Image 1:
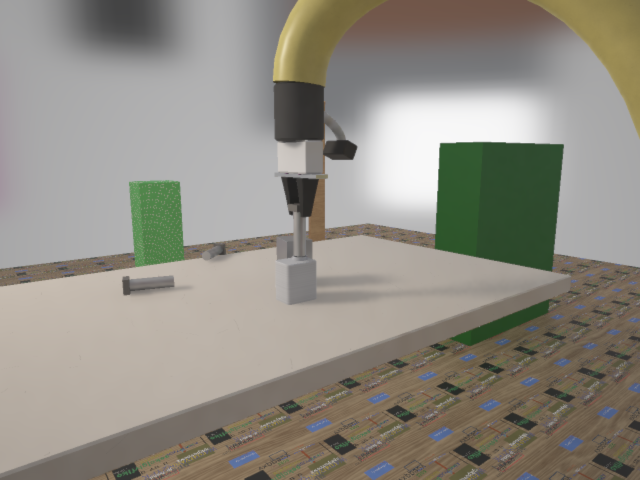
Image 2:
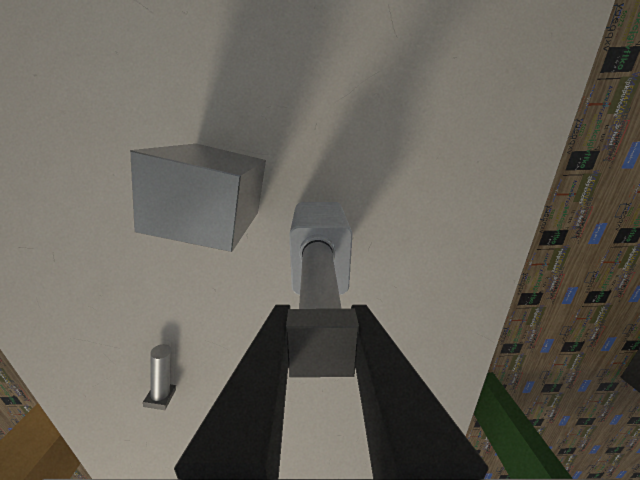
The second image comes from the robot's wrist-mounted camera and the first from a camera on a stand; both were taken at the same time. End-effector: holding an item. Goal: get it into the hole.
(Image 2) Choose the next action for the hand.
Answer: It's lined up and straight, so push it straight in.
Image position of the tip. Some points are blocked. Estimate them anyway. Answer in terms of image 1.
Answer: [299, 255]
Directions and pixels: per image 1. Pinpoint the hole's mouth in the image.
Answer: [300, 255]
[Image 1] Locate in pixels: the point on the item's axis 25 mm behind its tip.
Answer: [299, 238]
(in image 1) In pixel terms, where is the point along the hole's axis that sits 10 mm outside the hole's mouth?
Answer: [299, 249]
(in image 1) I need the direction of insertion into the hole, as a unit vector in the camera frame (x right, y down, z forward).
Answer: [0.00, 0.98, 0.18]
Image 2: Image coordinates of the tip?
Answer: [317, 255]
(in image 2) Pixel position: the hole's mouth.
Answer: [317, 254]
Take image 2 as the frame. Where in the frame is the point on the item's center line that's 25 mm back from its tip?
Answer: [318, 276]
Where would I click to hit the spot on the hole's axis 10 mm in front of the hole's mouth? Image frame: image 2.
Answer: [317, 261]
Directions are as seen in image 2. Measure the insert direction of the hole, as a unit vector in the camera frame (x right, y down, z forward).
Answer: [0.00, -0.40, 0.92]
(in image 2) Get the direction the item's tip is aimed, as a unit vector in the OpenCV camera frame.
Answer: [0.00, -0.40, 0.92]
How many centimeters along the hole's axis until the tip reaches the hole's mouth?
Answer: 0.15 cm
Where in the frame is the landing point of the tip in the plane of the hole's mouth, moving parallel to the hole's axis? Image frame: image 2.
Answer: [317, 254]
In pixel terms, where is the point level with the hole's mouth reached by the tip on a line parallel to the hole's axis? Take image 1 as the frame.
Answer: [299, 255]
